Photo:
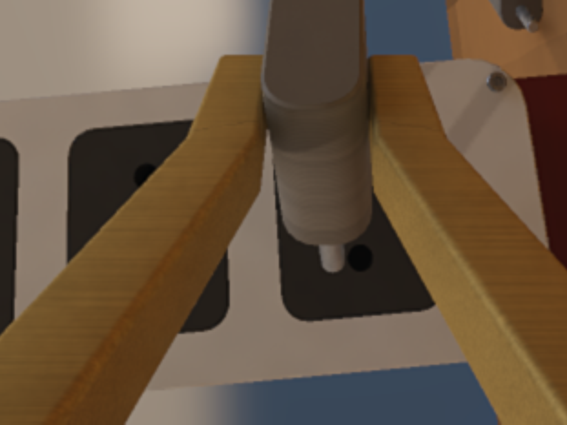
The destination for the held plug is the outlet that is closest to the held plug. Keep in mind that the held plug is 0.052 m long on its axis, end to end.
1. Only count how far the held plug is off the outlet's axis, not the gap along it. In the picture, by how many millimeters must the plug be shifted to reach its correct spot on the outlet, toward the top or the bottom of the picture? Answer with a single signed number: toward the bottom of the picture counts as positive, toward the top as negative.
-1.9 mm
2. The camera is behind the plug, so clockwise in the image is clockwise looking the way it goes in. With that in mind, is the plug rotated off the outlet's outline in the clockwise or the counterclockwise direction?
It's rotated off in the clockwise direction.
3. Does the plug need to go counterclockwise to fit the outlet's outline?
Yes
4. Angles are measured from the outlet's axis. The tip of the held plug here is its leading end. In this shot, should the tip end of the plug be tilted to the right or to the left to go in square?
It should be tilted to the left.
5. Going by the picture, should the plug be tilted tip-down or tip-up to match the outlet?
tip-up
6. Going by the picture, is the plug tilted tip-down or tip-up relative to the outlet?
tip-down
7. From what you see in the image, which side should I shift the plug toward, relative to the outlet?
The right
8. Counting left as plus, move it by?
-4.1 mm
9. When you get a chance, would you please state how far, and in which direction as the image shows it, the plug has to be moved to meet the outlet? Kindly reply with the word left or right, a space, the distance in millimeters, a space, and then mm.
right 4.1 mm
